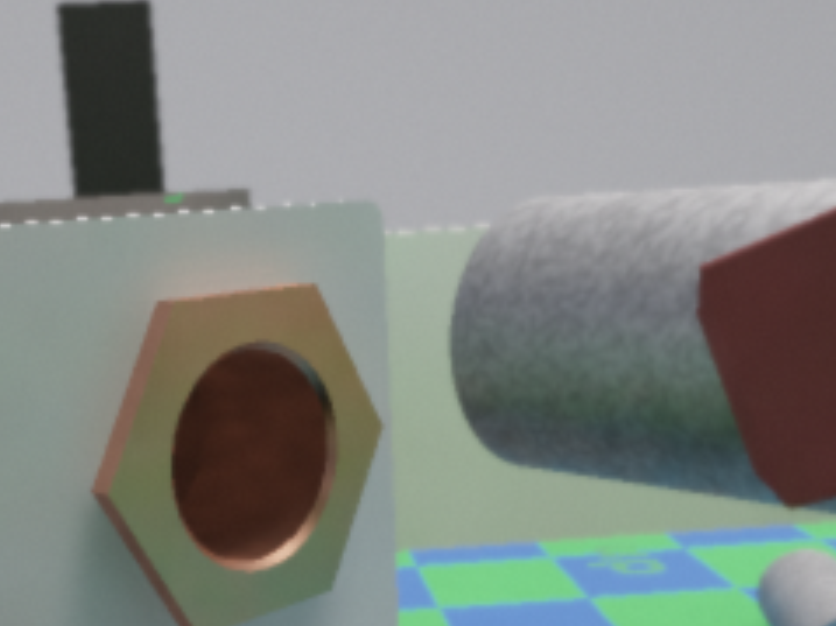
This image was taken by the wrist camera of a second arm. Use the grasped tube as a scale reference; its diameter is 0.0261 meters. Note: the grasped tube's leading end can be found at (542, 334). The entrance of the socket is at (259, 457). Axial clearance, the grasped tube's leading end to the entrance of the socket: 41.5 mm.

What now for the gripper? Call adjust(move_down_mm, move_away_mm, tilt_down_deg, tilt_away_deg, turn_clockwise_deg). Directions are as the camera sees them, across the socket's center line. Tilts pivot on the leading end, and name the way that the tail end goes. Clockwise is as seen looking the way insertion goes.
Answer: adjust(16.0, 3.4, -1, 5, 0)
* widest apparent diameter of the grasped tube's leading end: 269 px
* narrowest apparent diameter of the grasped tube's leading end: 173 px
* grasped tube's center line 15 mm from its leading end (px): (677, 340)
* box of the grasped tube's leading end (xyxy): [450, 198, 623, 466]
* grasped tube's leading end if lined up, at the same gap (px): (544, 497)
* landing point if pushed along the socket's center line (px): (250, 324)
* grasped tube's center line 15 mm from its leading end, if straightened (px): (686, 339)
